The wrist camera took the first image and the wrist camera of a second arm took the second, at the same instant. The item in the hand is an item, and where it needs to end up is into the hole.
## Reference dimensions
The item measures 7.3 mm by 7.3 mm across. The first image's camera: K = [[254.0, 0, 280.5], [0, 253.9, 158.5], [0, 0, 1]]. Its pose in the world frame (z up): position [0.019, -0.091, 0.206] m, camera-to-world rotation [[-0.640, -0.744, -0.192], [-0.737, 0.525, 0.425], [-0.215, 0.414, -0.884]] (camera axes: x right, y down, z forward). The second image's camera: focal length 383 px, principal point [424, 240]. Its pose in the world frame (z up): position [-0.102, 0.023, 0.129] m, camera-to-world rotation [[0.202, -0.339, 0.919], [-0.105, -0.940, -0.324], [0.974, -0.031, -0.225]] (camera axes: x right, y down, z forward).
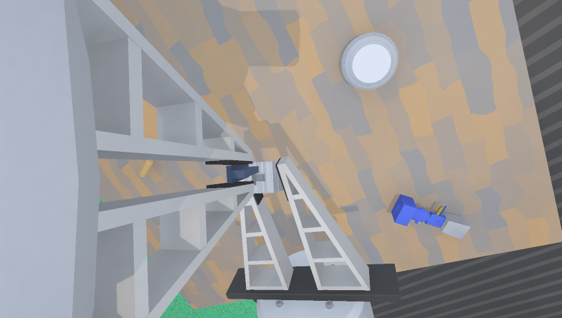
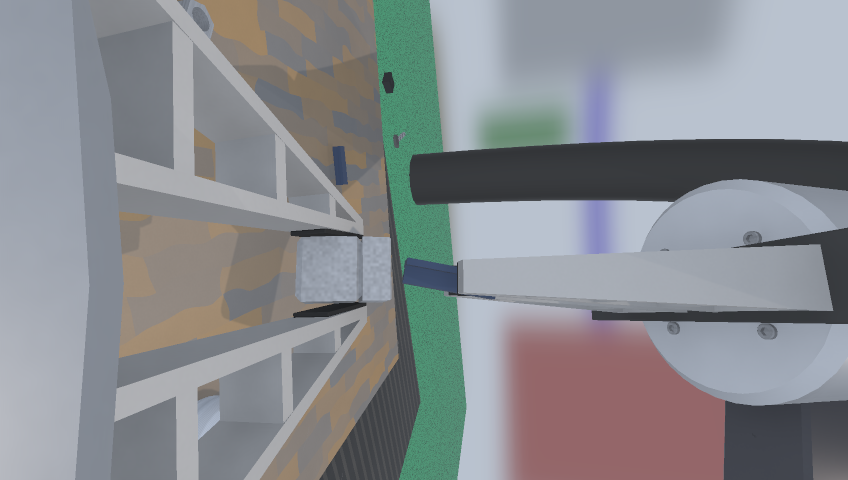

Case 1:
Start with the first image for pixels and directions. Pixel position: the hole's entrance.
[257, 177]

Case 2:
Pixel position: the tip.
[251, 169]

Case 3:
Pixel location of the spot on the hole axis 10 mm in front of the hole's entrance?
[249, 178]

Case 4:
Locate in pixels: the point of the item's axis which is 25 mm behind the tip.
[237, 173]

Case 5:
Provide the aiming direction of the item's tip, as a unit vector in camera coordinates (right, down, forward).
[0.12, -0.03, 0.99]

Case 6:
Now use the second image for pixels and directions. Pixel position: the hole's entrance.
[387, 271]

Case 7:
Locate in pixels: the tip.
[404, 271]

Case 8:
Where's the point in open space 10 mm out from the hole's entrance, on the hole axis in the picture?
[421, 271]

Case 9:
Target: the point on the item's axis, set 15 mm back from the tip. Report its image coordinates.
[452, 280]

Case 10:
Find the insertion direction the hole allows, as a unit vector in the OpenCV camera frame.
[-0.97, -0.02, -0.23]

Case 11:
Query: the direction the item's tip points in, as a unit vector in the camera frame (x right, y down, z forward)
[-0.97, -0.19, -0.12]

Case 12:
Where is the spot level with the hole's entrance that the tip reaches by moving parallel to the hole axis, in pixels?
[385, 271]

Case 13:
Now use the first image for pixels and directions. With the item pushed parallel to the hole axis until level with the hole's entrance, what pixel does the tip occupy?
[256, 169]

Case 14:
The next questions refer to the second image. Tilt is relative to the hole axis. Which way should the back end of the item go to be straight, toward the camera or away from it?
Away from the camera, by 5°.

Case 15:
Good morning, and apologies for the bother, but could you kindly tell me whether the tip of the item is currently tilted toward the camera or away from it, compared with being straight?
Away

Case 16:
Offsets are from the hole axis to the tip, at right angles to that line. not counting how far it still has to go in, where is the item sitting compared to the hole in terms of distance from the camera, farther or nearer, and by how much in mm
farther, 4.4 mm

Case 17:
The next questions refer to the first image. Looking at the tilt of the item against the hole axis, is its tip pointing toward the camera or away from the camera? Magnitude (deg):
Away, 11°

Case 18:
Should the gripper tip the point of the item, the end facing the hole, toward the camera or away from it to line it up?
Toward the camera
